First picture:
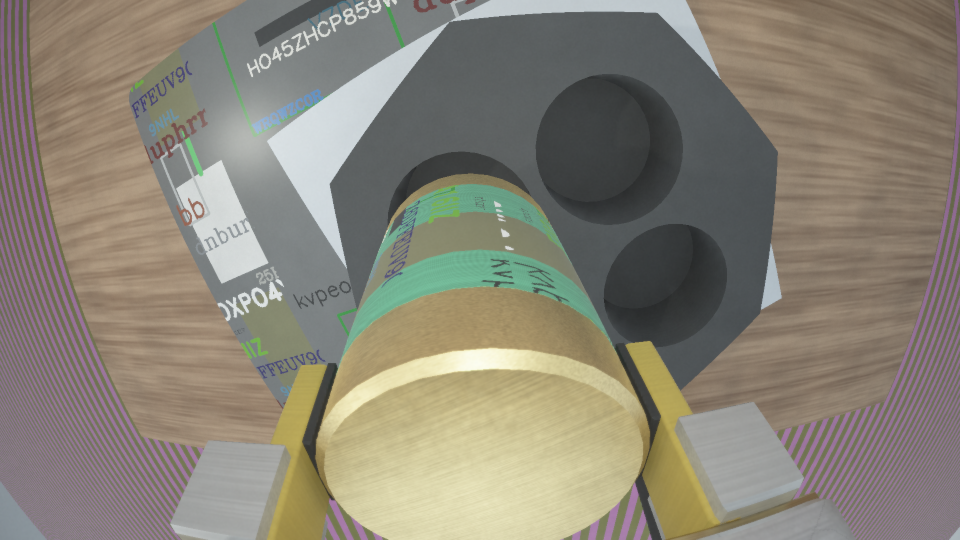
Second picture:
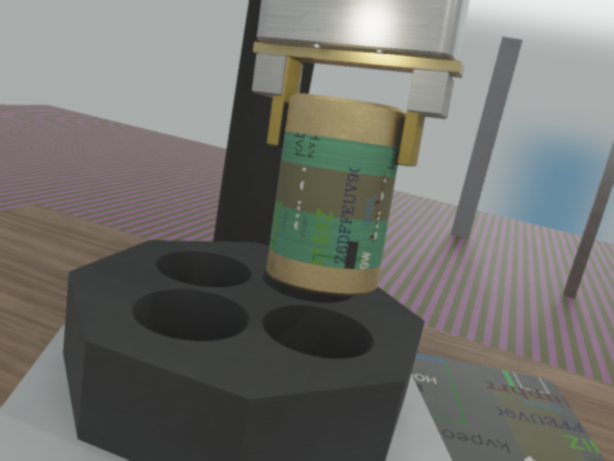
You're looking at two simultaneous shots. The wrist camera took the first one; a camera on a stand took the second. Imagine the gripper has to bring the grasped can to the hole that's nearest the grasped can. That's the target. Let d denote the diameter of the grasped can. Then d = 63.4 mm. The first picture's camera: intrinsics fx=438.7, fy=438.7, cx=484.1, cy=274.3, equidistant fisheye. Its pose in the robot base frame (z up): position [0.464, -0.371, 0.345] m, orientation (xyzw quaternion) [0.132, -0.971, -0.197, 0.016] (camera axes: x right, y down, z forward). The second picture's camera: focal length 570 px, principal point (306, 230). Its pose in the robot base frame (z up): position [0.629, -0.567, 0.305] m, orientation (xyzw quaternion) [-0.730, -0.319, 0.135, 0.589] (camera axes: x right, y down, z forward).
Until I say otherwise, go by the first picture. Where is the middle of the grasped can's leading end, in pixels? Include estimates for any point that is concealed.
(469, 255)
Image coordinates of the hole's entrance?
(461, 226)
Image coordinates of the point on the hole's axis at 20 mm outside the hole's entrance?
(457, 241)
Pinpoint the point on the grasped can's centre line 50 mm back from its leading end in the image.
(474, 335)
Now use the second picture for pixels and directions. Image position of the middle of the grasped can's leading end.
(321, 279)
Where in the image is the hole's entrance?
(318, 329)
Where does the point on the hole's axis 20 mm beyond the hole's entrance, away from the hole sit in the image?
(324, 297)
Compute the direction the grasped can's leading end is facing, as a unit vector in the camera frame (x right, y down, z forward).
[-0.14, 0.98, 0.16]
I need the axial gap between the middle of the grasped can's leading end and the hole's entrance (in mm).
29 mm
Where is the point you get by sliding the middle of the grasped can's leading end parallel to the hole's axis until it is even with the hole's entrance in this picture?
(312, 325)
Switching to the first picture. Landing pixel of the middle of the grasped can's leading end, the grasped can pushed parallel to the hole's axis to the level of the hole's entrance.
(472, 232)
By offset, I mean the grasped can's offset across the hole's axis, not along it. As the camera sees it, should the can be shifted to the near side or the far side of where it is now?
the near side
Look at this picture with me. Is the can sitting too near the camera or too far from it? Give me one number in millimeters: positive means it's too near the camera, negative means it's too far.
-2 mm
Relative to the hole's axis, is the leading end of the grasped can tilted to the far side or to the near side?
Near side
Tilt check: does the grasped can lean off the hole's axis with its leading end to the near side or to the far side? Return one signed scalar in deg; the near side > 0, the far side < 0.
+4.1
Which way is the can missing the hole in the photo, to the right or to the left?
It's missing it to the right.
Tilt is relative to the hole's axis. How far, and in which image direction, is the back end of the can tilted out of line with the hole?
5.5° to the right
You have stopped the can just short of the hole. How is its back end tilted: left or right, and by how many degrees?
Right, 5.5°
